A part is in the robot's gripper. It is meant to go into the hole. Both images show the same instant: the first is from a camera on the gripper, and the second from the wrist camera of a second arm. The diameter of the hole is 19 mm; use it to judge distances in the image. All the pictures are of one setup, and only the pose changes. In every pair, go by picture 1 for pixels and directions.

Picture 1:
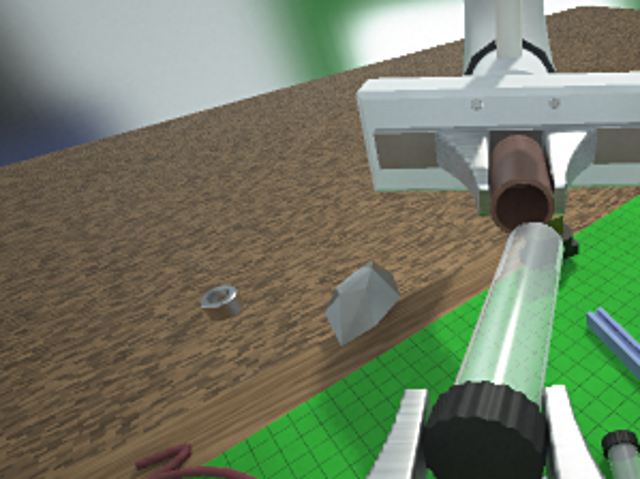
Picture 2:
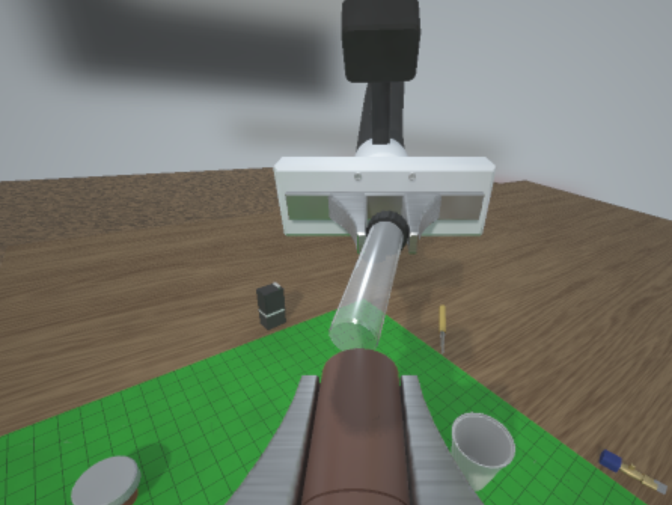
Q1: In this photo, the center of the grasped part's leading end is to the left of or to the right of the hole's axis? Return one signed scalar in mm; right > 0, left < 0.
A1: 2.8
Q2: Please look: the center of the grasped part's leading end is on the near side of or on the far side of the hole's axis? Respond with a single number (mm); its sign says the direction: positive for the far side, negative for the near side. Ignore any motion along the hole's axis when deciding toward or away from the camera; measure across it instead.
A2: 4.0

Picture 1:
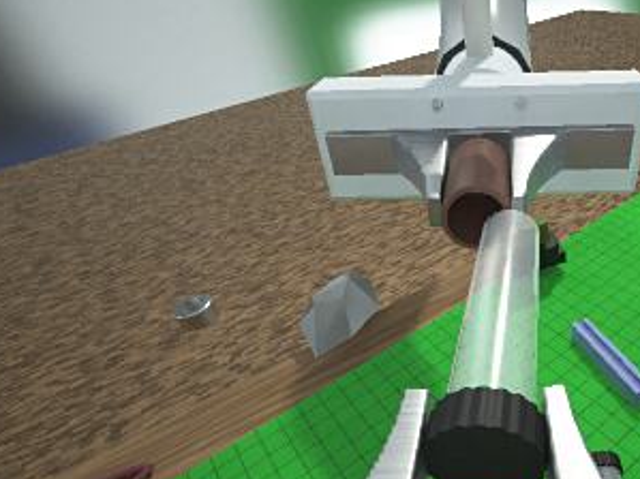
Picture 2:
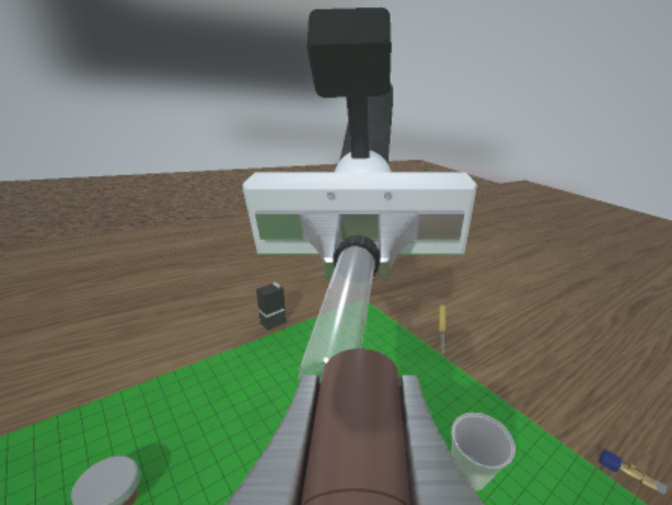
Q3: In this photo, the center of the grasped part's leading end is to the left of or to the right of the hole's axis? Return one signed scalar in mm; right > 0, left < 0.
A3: 11.0
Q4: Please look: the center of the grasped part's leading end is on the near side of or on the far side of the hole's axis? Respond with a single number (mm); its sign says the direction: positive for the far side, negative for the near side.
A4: 4.3

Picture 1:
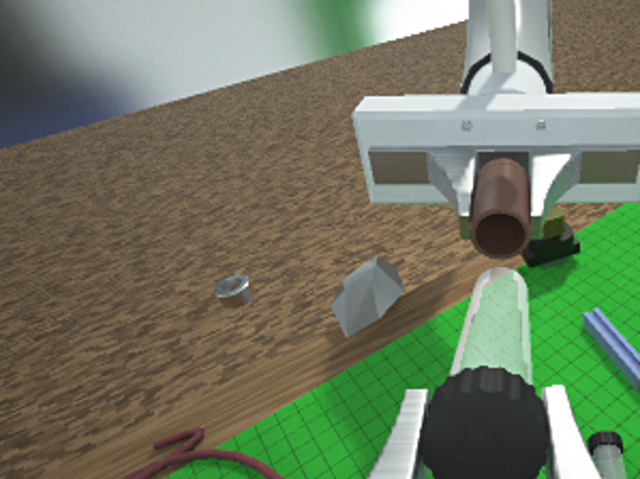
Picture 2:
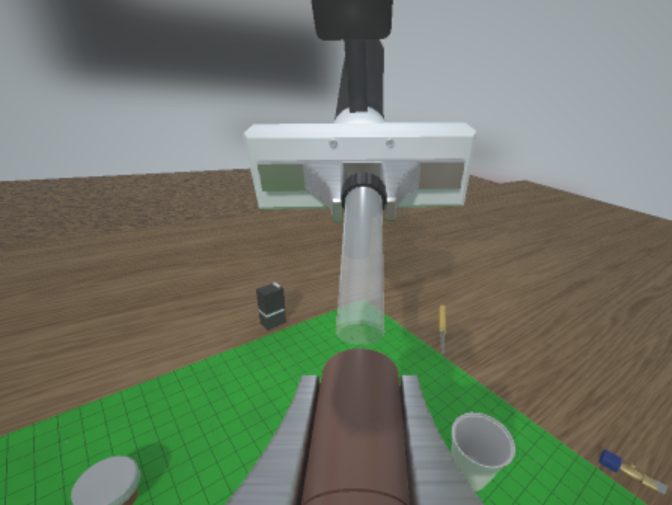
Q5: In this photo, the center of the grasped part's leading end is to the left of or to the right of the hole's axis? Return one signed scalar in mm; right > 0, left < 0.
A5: 1.2
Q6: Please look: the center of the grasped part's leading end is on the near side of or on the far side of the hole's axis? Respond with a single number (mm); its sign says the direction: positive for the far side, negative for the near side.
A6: 6.4

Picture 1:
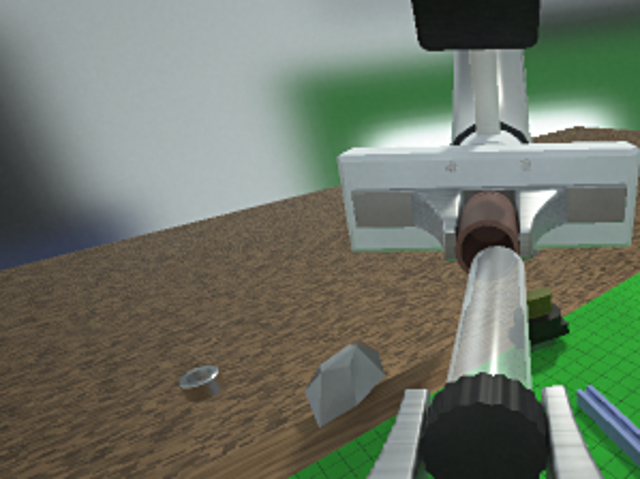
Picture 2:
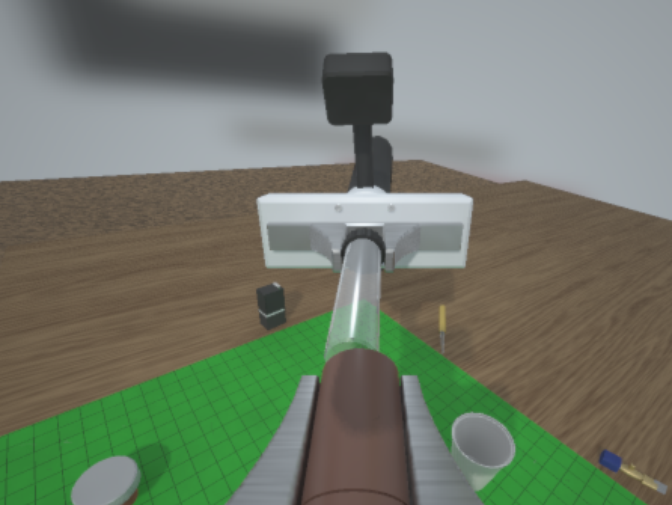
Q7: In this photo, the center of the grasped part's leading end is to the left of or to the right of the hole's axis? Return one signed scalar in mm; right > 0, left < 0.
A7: 3.6
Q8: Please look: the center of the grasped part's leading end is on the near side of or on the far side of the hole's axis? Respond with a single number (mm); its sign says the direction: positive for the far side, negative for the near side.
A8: 3.3

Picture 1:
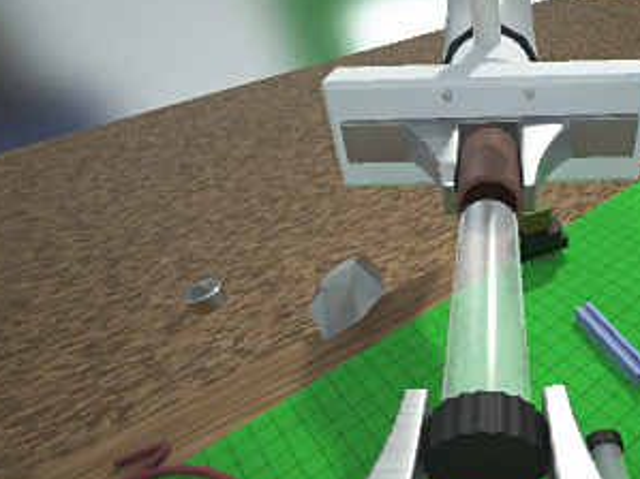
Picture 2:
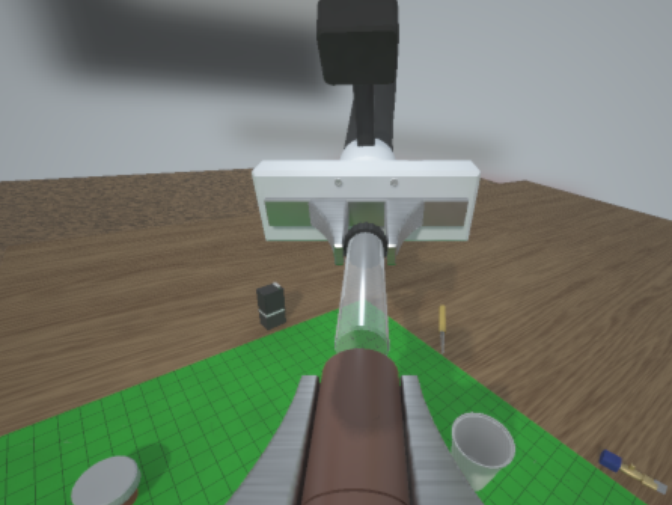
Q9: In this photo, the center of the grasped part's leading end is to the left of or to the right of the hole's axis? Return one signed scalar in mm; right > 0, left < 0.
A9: -0.2
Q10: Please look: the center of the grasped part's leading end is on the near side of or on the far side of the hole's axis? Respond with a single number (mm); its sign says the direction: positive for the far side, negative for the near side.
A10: 0.0
